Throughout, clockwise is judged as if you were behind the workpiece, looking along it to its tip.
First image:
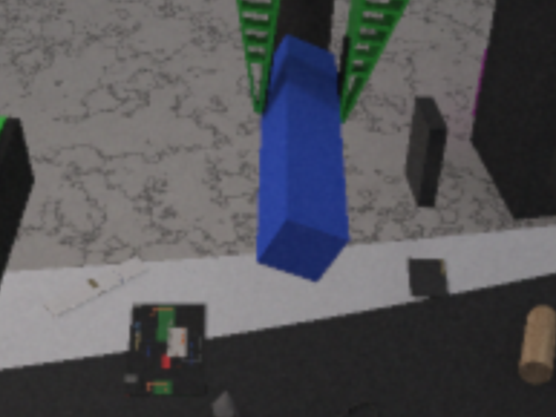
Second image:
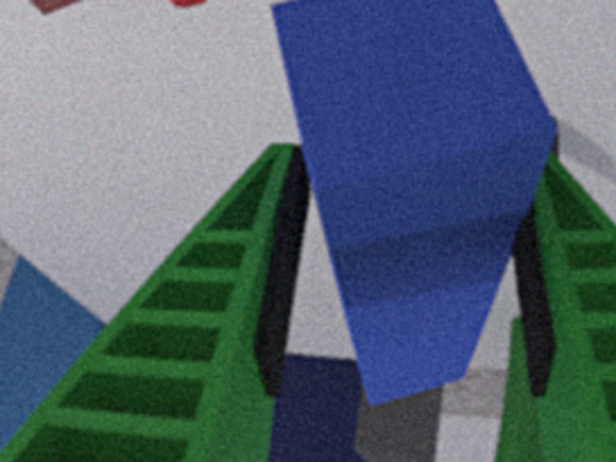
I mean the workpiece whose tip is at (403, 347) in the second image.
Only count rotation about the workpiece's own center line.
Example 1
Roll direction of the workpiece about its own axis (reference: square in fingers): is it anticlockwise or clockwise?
anticlockwise
